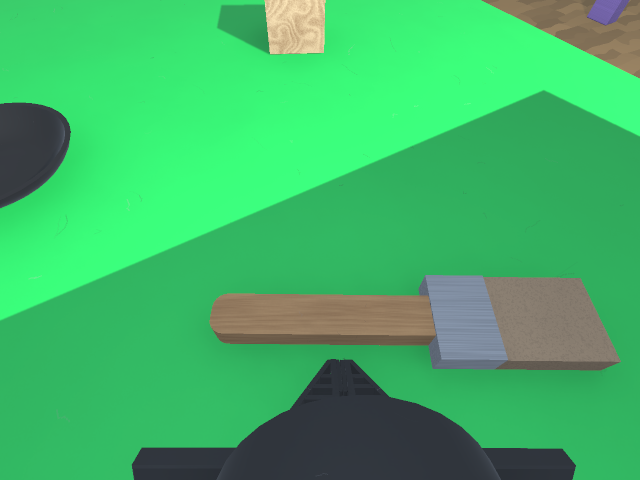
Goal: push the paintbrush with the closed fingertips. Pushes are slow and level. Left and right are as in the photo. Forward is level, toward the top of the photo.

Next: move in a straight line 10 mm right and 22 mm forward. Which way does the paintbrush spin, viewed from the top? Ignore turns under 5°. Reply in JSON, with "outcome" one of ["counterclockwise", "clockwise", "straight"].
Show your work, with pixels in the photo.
The push goes from (339, 364) to (360, 313).
In the photo, it goes mostly up.
The center of mass is at (431, 320).
The push's line passes left of the center of mass.
Pushing up, left of the center of mass, turns it clockwise.
Answer: {"outcome": "clockwise"}

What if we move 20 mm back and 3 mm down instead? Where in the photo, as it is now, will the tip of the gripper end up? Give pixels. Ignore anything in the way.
(340, 421)

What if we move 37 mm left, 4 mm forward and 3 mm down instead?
(248, 357)

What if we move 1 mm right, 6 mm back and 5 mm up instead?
(342, 376)

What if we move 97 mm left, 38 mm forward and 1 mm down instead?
(127, 279)
